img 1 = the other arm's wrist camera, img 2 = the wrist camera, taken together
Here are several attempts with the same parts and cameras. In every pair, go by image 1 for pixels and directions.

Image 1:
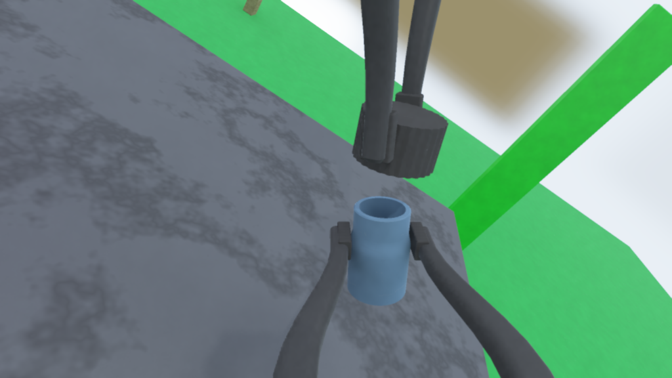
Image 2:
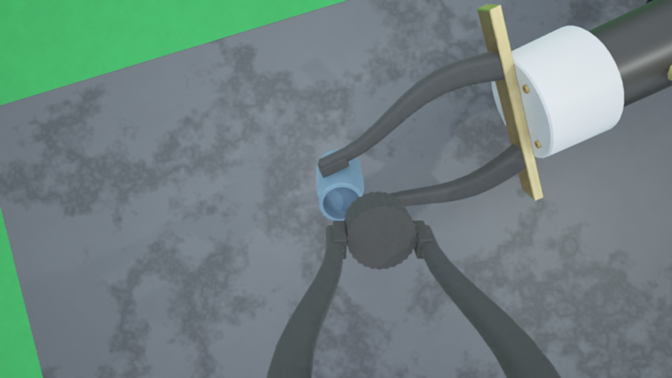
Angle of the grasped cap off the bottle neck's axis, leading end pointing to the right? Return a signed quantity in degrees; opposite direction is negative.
-9
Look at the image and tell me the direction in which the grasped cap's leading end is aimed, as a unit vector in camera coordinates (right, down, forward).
[-0.17, 0.87, 0.46]

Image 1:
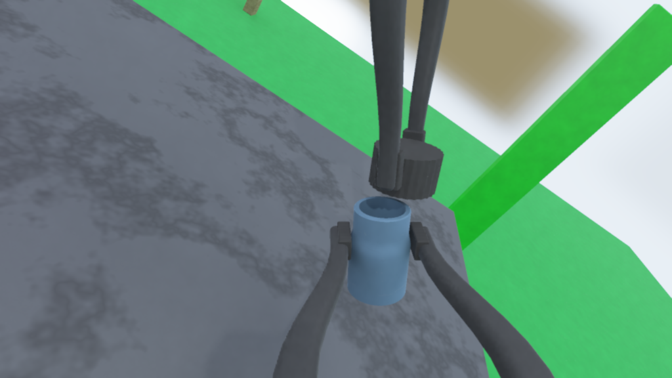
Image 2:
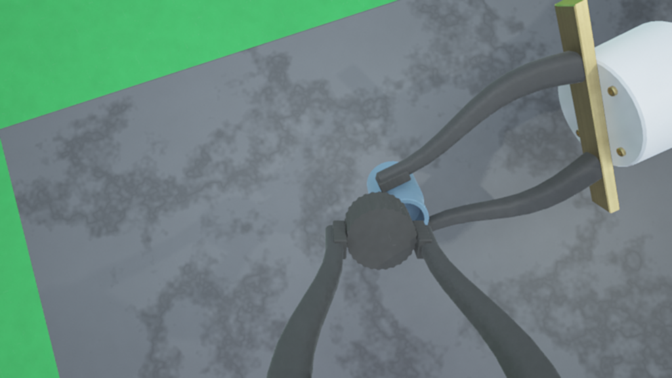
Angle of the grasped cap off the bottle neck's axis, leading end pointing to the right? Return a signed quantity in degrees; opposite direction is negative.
-5
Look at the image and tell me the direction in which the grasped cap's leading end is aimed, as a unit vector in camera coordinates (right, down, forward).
[-0.10, 0.90, 0.41]

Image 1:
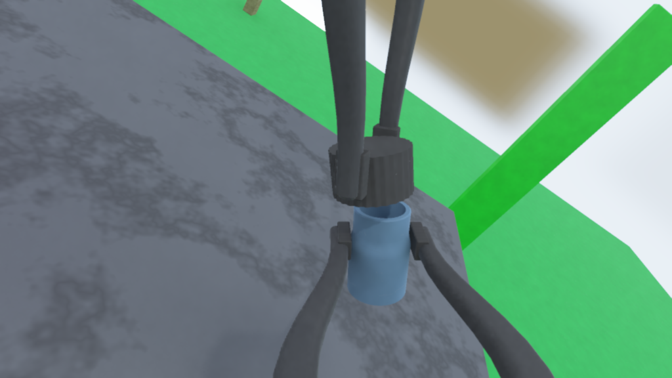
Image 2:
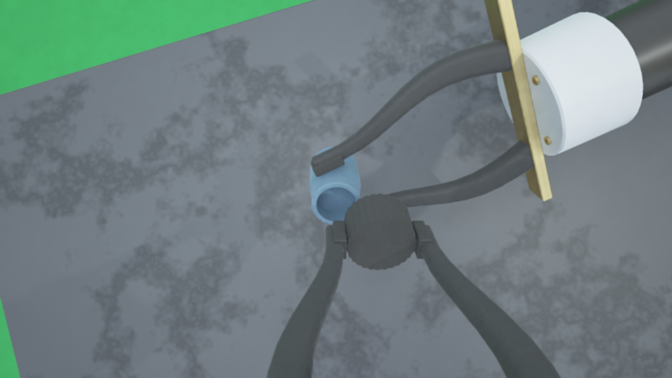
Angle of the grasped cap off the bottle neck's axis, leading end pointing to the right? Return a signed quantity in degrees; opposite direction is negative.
7
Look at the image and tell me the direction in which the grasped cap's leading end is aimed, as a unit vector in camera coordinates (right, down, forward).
[0.10, 0.93, 0.35]
